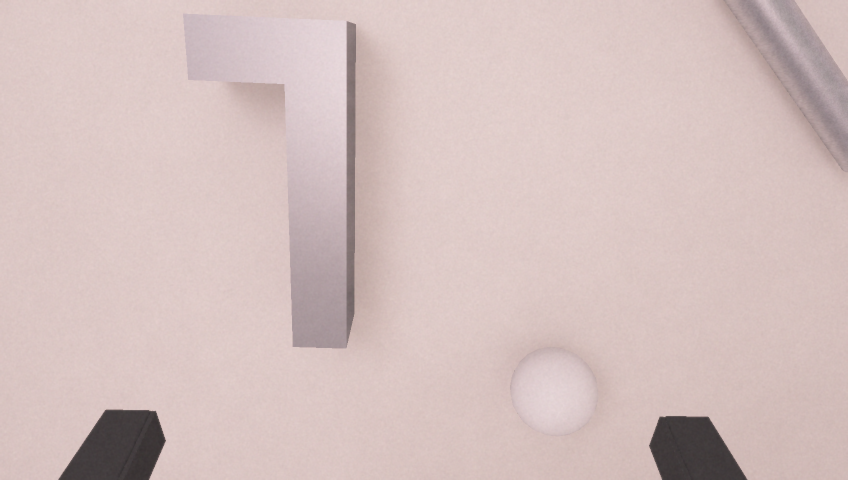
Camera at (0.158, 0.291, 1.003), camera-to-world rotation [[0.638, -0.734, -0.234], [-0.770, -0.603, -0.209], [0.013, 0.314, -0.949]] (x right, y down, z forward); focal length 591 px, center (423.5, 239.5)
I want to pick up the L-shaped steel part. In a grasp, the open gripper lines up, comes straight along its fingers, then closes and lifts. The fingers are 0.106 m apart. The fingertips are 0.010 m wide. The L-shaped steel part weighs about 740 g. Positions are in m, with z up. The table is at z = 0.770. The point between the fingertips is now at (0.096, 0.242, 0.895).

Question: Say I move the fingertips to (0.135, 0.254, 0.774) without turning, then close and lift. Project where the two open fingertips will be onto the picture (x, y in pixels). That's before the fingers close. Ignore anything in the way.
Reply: (314, 152) and (586, 157)

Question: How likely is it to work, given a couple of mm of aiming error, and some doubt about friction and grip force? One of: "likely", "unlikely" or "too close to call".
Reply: unlikely
